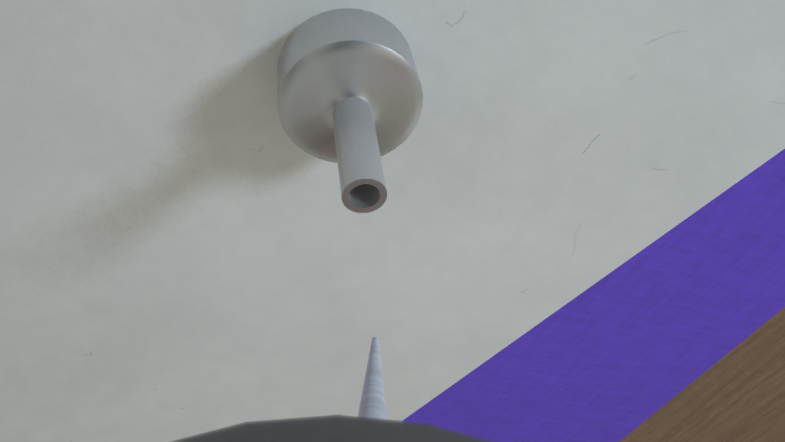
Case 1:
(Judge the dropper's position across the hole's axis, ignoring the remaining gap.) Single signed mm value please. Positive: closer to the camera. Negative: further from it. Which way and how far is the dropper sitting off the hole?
-4.1

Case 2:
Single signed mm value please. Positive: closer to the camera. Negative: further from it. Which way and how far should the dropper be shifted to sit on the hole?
4.1

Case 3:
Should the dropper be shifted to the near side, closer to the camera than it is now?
Yes

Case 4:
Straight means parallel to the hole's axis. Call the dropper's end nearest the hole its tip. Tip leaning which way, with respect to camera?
Away from the camera.

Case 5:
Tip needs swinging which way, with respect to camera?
Toward the camera.

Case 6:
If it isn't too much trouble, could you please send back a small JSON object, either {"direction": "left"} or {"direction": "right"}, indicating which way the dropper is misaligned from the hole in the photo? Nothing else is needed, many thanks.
{"direction": "left"}

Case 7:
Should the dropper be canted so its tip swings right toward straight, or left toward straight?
Left

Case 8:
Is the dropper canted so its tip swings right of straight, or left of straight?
Right

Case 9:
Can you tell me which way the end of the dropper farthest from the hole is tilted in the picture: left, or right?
Left
